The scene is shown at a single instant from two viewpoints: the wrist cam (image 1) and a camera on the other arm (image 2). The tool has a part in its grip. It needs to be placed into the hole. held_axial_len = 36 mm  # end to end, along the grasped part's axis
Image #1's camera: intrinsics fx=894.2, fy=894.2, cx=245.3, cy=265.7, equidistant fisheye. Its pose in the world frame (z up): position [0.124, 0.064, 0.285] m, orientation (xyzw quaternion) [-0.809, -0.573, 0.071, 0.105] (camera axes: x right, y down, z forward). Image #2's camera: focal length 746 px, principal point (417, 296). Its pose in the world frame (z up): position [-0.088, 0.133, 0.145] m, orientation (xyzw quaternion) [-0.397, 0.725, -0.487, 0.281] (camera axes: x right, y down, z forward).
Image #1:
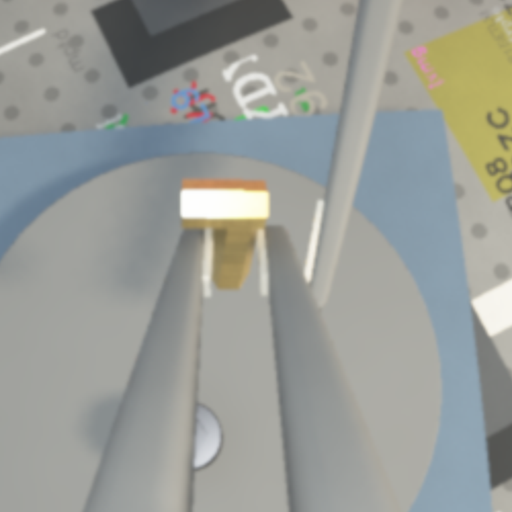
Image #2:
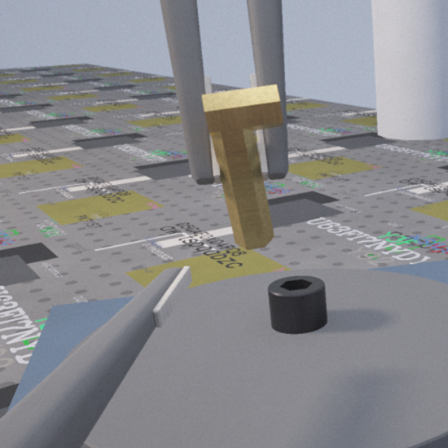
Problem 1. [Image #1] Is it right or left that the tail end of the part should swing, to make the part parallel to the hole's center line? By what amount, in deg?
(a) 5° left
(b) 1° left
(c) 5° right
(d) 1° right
a
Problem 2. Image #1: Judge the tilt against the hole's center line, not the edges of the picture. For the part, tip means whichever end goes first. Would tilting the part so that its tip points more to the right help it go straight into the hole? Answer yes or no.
yes
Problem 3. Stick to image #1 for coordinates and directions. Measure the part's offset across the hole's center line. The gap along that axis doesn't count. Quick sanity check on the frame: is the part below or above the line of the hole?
Above
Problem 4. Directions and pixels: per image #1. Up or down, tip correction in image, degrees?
Up 11°
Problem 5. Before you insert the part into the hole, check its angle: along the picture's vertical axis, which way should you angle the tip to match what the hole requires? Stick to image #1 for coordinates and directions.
Up
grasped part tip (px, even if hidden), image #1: (227, 273)
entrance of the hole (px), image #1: (187, 435)
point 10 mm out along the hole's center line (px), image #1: (184, 432)
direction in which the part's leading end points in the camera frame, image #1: [-0.09, 0.42, 0.90]
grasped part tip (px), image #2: (255, 242)
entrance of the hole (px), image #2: (296, 284)
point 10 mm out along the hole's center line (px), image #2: (293, 252)
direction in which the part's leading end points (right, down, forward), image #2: [0.07, 0.84, 0.54]
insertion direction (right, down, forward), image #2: [0.02, 0.93, 0.37]
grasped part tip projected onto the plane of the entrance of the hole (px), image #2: (265, 335)
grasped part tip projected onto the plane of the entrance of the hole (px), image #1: (229, 297)
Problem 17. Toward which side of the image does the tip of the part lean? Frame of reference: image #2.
Right
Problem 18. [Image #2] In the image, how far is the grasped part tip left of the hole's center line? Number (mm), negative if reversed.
9.5
